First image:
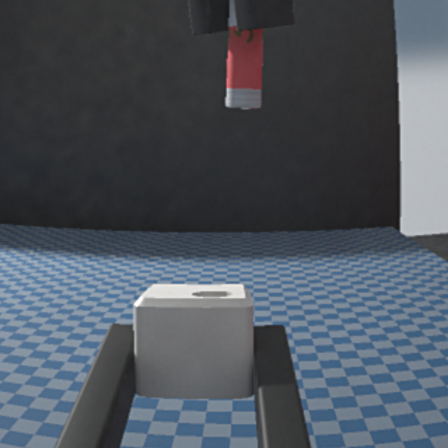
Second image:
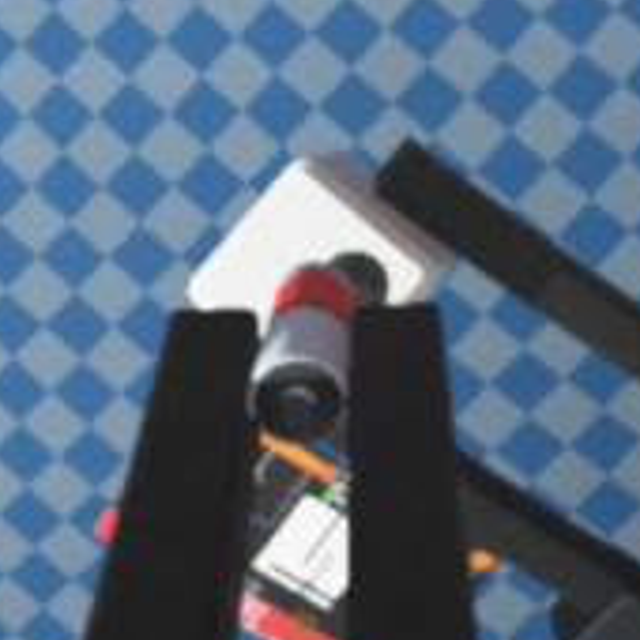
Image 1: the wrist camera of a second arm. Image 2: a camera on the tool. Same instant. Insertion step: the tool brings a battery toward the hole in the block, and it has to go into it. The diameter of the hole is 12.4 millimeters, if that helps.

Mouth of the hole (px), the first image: (212, 294)
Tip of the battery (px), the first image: (243, 107)
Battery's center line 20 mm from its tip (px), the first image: (245, 42)
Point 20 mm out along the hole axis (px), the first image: (211, 227)
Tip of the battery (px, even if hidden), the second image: (314, 296)
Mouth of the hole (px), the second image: (354, 284)
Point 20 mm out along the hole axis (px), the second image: (328, 304)
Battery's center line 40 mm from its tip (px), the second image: (300, 390)
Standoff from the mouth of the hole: 56.1 mm
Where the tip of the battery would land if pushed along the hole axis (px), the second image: (390, 242)
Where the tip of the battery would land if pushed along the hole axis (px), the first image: (245, 293)
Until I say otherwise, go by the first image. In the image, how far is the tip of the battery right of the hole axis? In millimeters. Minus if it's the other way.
+9.8
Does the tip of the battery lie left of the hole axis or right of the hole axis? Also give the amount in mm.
Right, 9.8 mm
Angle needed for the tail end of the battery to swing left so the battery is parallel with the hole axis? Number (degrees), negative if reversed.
+3
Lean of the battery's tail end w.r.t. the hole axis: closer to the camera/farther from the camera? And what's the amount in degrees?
Closer, 12 degrees
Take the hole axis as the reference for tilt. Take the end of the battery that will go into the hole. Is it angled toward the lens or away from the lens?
Away from the lens
